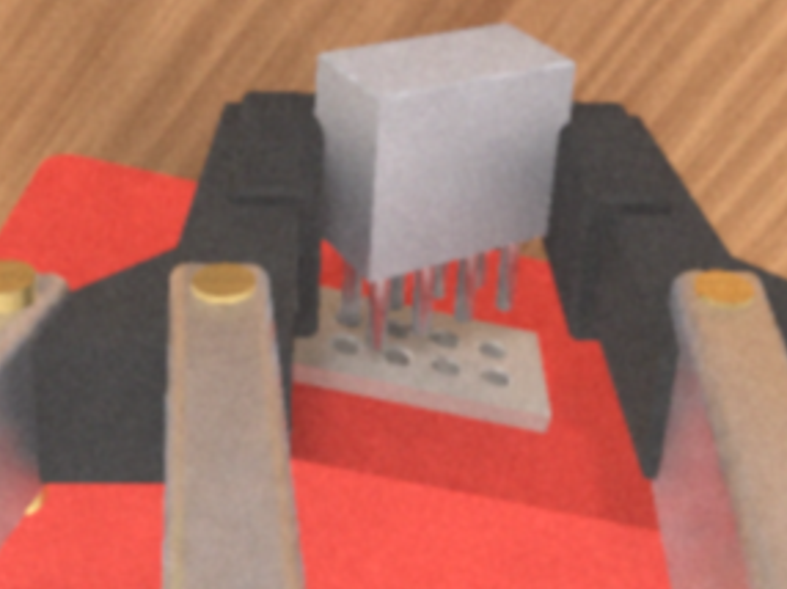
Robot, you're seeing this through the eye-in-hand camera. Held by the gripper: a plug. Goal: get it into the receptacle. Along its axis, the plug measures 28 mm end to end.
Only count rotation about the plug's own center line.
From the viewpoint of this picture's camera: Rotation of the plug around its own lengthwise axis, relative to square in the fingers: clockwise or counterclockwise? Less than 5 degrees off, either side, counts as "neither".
counterclockwise

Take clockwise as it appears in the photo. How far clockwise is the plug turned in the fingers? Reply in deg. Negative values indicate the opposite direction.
-28

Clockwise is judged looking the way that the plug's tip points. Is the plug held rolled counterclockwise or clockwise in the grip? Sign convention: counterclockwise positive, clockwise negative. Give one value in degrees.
28
